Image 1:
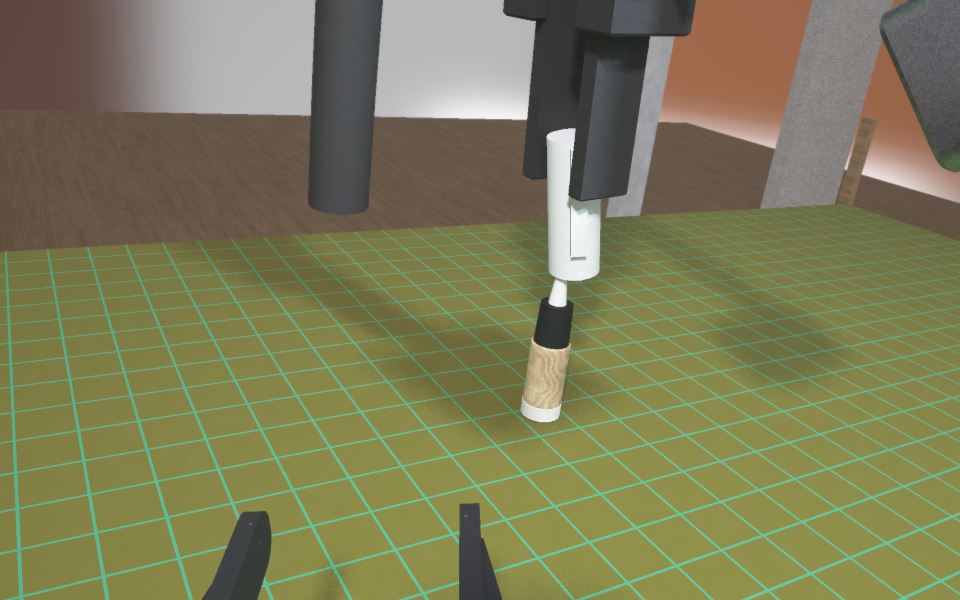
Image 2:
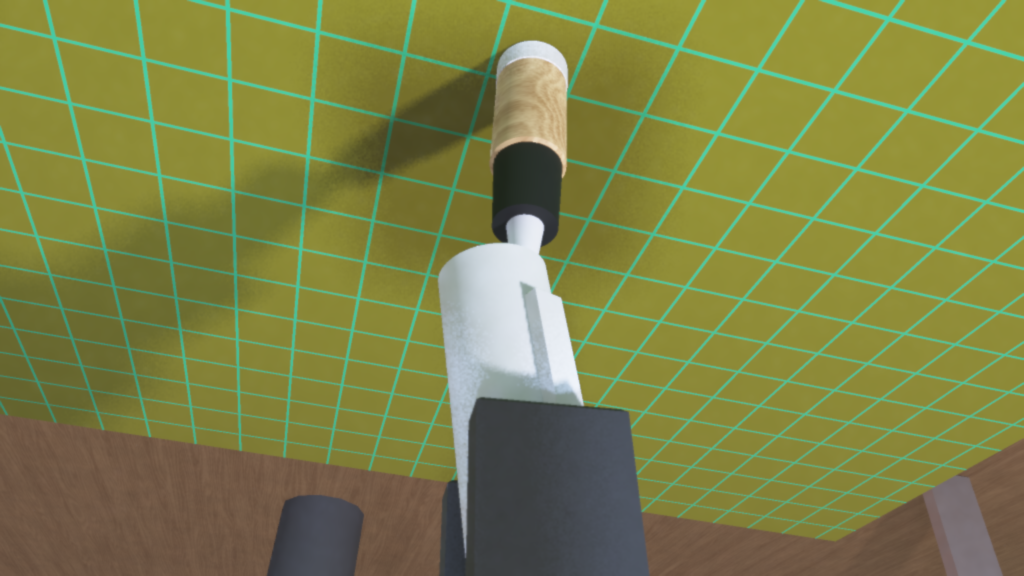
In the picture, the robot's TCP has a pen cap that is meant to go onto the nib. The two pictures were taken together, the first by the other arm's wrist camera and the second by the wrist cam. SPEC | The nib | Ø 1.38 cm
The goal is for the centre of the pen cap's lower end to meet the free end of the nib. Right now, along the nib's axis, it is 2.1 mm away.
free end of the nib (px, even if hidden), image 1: x=561, y=276
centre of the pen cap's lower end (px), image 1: x=573, y=270
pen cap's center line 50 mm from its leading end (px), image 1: x=574, y=138
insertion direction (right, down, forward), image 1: [-0.11, 0.92, 0.38]
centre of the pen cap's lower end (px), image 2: x=492, y=276
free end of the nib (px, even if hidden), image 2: x=523, y=272
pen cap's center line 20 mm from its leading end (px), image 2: x=507, y=377
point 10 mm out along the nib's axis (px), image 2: x=520, y=318
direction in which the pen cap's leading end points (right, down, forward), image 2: [-0.14, -0.81, 0.57]
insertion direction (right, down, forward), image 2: [0.04, -0.79, 0.61]
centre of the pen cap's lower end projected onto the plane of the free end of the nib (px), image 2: x=492, y=266
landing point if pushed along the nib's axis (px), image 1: x=573, y=275
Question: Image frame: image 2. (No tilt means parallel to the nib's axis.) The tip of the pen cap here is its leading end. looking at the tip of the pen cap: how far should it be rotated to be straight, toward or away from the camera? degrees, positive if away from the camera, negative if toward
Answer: +2.4°
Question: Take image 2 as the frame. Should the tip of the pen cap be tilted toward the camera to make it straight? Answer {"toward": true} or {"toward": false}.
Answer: {"toward": false}
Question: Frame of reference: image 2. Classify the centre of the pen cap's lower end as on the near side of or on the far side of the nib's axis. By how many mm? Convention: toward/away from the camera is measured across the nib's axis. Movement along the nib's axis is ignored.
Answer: near side, 1.0 mm
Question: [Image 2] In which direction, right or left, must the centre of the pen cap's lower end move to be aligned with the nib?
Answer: right
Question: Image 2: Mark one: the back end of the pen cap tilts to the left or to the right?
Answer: right
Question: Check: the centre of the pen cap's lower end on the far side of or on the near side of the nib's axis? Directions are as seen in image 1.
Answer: far side
